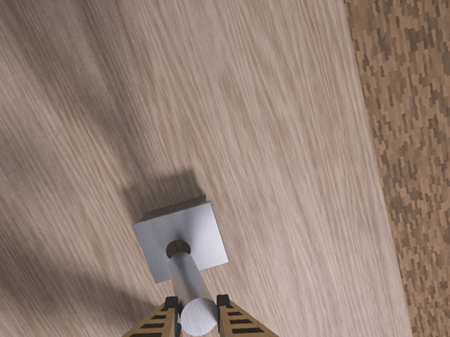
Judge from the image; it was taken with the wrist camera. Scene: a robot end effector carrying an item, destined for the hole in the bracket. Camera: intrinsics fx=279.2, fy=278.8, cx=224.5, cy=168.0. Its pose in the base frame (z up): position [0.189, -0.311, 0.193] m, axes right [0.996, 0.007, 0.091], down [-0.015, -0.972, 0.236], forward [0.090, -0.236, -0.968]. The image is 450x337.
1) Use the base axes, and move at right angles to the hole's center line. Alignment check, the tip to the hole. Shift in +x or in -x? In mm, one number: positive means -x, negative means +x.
2.8
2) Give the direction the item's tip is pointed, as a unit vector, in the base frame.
[-0.19, -0.20, -0.96]
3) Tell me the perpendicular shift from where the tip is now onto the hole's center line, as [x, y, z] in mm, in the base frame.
[-2.8, 4.4, 0.0]
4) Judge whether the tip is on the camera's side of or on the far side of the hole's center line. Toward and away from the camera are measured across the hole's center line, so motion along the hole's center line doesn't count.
Far side
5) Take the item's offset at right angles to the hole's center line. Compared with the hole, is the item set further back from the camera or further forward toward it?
Further back
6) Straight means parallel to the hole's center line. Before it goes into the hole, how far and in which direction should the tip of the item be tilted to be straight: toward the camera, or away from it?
13° toward the camera
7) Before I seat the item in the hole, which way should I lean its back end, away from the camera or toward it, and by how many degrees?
Away from the camera, by 13 degrees.
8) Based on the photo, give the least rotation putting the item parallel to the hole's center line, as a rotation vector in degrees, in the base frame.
[12, -11, 0]
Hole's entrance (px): (178, 251)
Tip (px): (181, 265)
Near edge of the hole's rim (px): (179, 239)
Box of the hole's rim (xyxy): [165, 239, 190, 262]
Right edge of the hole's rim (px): (190, 252)
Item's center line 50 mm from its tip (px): (193, 297)
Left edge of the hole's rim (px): (165, 249)
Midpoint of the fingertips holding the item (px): (197, 306)
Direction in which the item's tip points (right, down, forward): [-0.28, -0.03, 0.96]
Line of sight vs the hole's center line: 30°
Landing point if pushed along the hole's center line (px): (182, 256)
